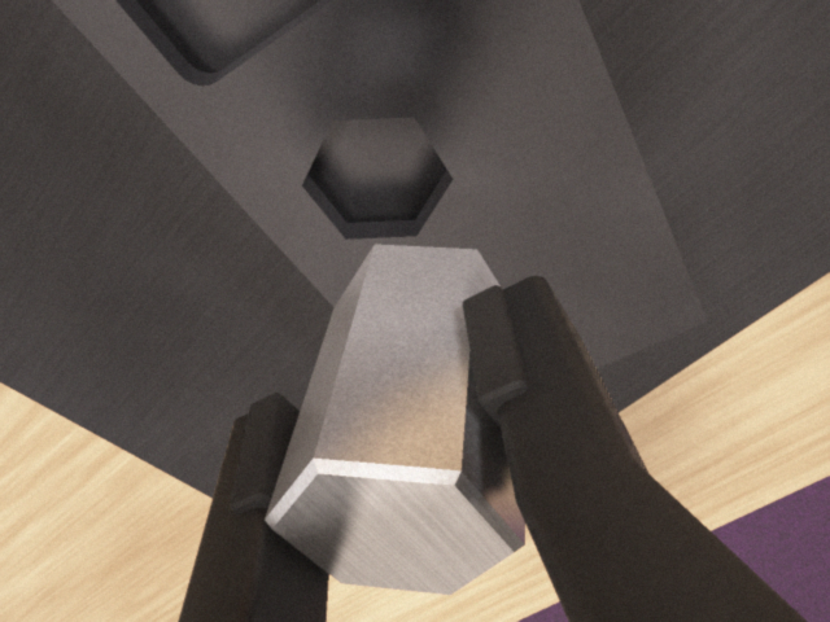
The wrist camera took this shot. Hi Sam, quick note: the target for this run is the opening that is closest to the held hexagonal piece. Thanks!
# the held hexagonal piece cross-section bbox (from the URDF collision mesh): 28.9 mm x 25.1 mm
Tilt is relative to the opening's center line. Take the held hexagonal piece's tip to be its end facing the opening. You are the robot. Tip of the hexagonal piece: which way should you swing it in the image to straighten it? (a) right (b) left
b
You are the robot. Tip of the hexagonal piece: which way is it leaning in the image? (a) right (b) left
a
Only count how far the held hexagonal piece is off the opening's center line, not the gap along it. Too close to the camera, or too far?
Too far.
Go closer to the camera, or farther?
Closer.
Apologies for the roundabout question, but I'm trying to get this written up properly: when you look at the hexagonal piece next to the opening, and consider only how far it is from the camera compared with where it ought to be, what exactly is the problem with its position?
It's too far from the camera
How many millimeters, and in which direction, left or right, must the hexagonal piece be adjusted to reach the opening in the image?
7.4 mm, left
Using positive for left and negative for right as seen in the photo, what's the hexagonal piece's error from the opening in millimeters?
-7.4 mm
